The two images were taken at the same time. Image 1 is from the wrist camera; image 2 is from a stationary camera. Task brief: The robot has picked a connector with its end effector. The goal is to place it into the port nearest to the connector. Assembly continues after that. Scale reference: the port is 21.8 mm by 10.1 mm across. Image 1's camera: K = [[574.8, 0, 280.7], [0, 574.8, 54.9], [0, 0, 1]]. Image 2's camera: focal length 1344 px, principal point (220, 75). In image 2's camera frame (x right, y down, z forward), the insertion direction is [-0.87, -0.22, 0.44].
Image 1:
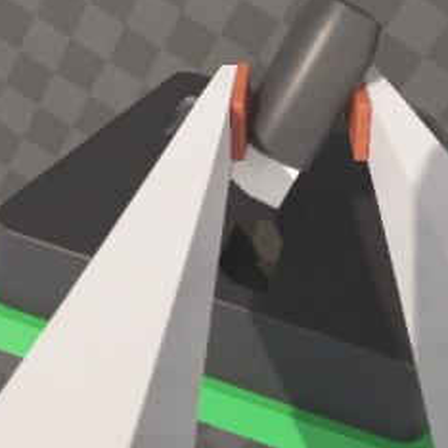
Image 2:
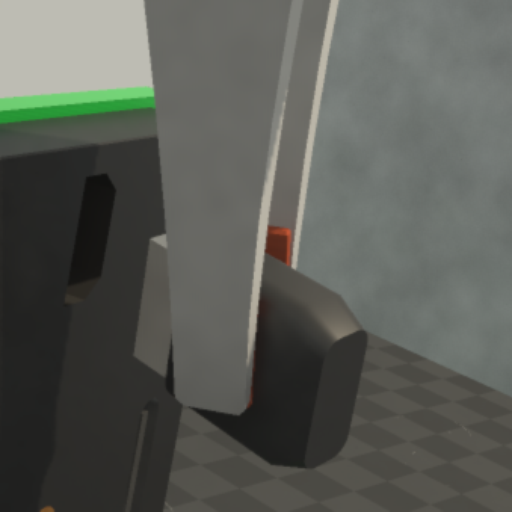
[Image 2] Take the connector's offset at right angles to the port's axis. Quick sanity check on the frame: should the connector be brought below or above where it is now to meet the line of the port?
Above
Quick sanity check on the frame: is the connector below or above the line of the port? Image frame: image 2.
Below
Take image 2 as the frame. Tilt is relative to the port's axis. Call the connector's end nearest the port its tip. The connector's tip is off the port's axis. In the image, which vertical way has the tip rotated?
Up
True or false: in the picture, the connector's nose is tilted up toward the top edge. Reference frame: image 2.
True
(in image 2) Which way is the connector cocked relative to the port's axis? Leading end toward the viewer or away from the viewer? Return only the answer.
Away
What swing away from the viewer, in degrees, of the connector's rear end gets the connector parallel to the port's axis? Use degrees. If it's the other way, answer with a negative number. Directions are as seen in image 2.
12
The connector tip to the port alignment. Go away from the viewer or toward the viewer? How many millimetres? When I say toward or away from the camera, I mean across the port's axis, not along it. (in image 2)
Toward, 5 mm
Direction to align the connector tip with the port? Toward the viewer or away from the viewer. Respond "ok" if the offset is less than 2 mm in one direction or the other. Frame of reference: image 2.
Toward
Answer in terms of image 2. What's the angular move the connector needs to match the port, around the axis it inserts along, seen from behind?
11 degrees clockwise
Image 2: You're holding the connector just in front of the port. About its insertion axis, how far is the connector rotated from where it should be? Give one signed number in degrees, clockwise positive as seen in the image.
-11°
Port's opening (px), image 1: (252, 249)
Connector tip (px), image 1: (254, 172)
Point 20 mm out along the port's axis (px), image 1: (276, 156)
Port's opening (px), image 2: (92, 237)
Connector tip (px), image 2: (162, 289)
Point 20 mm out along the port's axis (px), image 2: (197, 272)
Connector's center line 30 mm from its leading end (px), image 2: (299, 376)
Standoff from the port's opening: 13 mm
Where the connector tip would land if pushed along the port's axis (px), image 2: (98, 268)
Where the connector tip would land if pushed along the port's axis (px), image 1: (240, 227)
